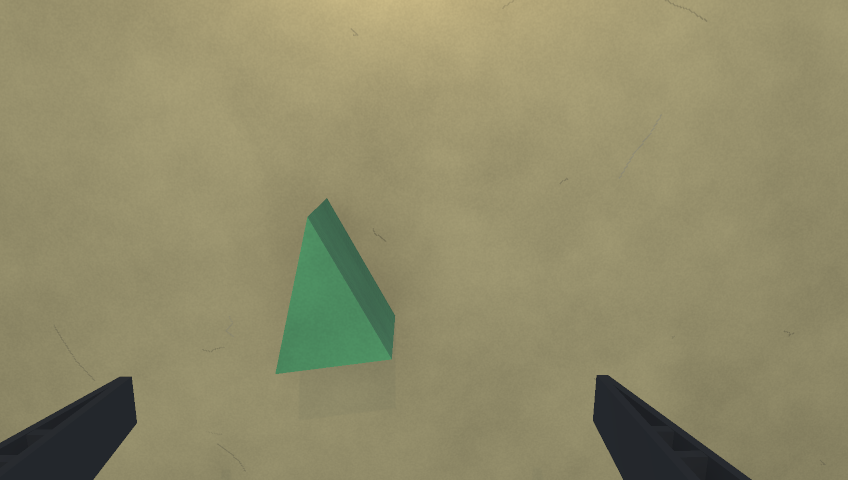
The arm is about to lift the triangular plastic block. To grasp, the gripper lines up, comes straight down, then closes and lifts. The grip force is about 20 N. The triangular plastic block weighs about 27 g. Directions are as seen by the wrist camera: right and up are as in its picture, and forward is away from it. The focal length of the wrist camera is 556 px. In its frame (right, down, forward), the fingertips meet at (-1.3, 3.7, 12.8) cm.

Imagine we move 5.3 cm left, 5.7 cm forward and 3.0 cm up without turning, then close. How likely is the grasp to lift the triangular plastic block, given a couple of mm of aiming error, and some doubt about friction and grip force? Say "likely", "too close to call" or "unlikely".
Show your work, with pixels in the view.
Open fingertips: (64, 258) and (385, 259)
Their height above the table: 1.0 cm
Way in: clear.
The fingers overlap it by 2.7 cm from their tips.
Width at the pads: 1.7 cm
Once gripped, the pads press on it about 20° from head-on.
Weight: about 27 g
Center of mass: (333, 298), 1.1 cm horizontally from the middle of where it's gripped
The pads can hold that.
Answer: likely
